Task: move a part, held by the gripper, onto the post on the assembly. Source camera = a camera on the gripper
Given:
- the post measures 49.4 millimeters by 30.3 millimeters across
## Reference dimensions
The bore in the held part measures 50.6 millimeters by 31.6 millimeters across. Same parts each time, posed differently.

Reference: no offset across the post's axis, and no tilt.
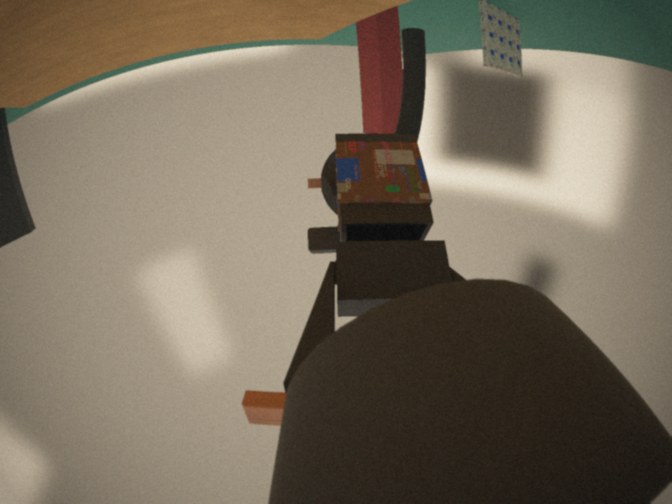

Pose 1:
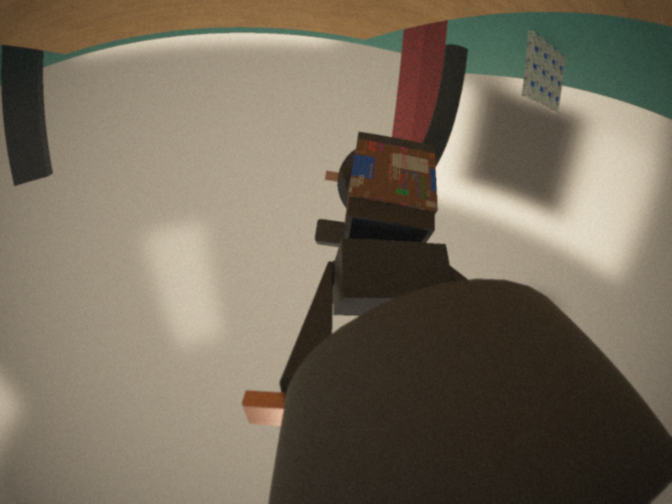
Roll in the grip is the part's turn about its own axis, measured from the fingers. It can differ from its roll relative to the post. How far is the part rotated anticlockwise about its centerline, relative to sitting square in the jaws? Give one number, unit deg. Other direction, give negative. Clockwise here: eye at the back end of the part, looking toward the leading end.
-8.2

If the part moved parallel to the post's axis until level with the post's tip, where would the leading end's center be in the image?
[388, 230]

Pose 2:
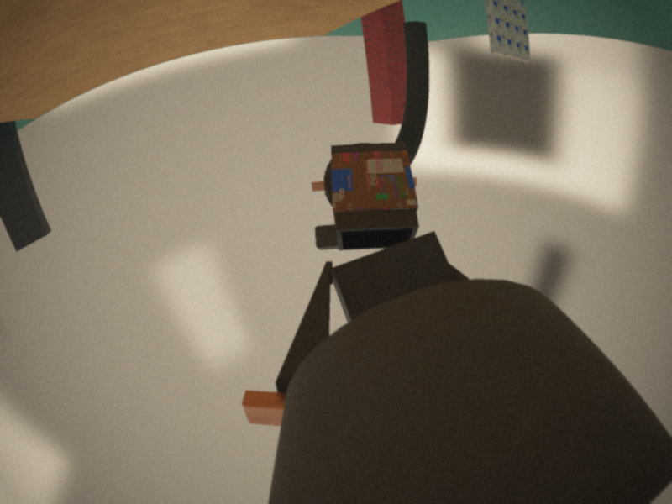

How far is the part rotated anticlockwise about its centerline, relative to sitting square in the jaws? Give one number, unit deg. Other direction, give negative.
-1.4

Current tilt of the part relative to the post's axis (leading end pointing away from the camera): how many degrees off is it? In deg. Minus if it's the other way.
-11.1

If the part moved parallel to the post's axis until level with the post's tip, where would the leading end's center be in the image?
[376, 225]

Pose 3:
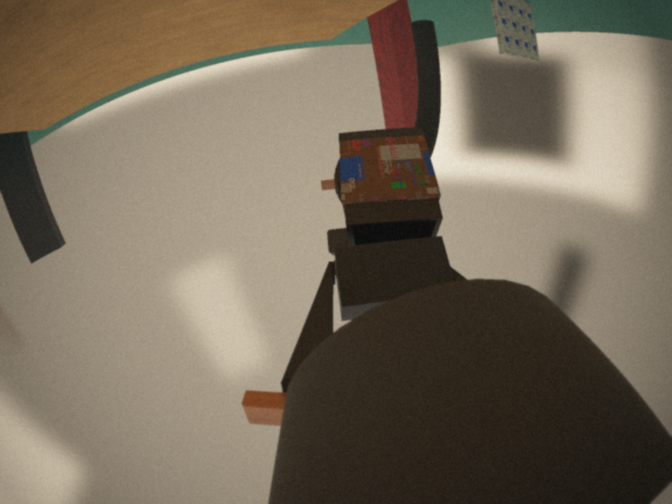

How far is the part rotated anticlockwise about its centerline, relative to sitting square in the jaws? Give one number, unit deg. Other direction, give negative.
0.3

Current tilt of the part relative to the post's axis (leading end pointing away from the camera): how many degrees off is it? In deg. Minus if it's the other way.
-2.2

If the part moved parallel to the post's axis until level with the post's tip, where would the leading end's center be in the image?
[383, 240]

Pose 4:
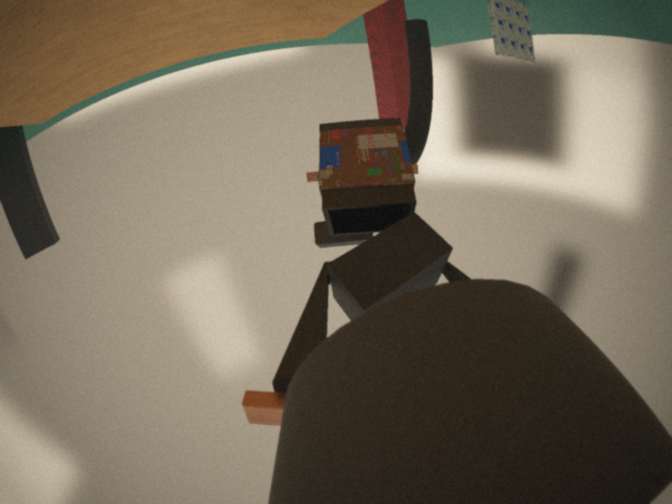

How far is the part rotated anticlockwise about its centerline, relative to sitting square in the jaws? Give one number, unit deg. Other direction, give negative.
3.5

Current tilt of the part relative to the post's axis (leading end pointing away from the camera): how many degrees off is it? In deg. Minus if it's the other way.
7.0

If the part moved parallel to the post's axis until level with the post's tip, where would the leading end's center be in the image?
[370, 225]

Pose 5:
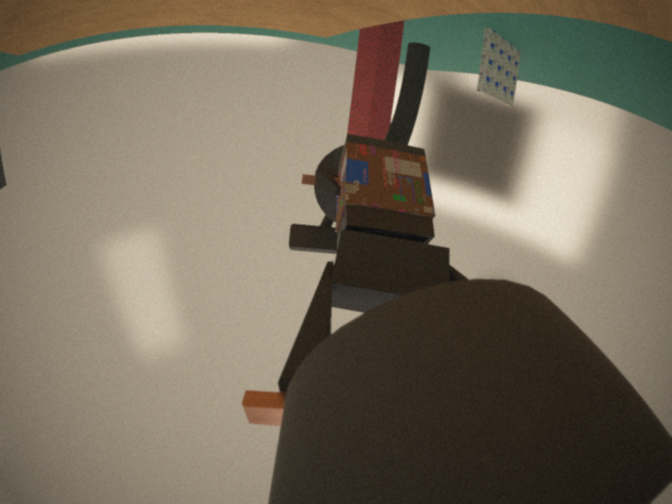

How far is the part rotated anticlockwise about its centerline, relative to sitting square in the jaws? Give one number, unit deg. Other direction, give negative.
-0.5

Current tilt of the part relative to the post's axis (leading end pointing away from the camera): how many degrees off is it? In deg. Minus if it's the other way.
4.5

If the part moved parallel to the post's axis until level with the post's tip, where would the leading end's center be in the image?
[390, 241]

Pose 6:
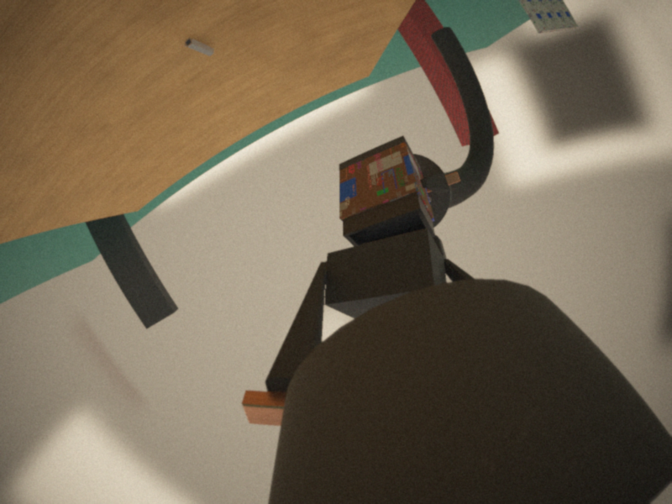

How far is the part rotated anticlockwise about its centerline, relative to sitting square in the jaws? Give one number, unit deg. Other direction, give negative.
30.7

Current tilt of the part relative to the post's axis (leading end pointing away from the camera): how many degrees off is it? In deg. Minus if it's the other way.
-5.7

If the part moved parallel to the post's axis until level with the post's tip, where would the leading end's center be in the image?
[384, 228]
